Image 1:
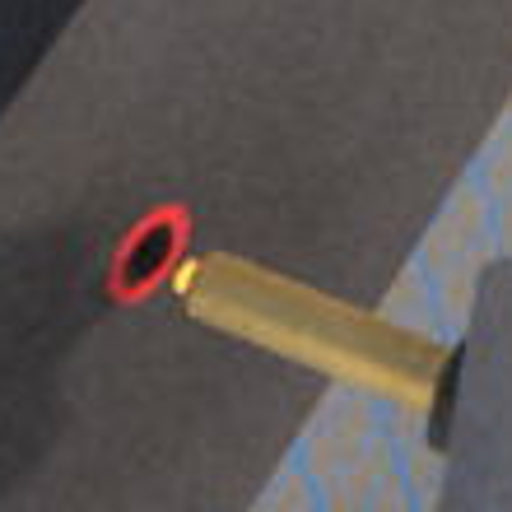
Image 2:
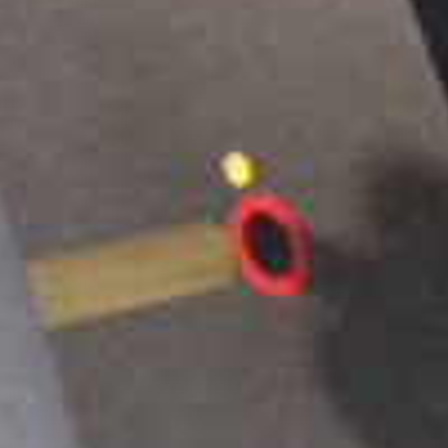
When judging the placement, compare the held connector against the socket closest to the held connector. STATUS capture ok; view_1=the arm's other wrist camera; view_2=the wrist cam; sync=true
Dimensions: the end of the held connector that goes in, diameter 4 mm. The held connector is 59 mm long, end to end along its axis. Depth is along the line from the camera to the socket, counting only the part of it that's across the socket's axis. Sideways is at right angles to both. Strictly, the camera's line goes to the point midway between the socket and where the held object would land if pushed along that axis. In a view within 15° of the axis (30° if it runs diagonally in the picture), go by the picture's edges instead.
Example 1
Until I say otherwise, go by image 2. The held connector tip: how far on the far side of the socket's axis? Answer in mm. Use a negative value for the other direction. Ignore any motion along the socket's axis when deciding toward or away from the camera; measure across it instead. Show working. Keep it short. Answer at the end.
Image 2: tip at (224, 252), socket at (267, 244)
Image 1: tip at (197, 279), socket at (148, 254)
Let g be the gap along the axis, d the offset away from image 2's camera, and s the offset downward in image 2
s ≈ -0.6 mm
In image 2 it looks 2.9 mm out along the axis: 0.72 g + 0.7 d = 2.9
In image 1 it looks -0.5 mm across the axis (down is positive): -0.99 d + 0.14 s = -0.5
Solving: g = 3.6 mm, d = 0.4 mm
Final answer: 0.4

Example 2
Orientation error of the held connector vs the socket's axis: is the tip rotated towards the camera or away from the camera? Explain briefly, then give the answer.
Tip at (224, 252)
10 mm back along its center line: (95, 281)
If it were straight, that would be at (117, 295)
The difference has a component of 18.0 px away from the camera
At about 10.08 px/mm, that's 18.0 / 10.08 = 1.8 mm
Its tail end leans asin(1.8 / 10) = 10° that way, so its tip points towards the camera
Final answer: towards

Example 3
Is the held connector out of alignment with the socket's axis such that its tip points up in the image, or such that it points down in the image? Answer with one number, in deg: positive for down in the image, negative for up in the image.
7
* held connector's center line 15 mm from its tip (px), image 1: (410, 369)
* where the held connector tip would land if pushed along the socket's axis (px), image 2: (260, 237)
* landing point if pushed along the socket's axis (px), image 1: (156, 250)

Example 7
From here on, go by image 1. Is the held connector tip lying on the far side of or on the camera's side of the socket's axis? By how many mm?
far side, 0.5 mm
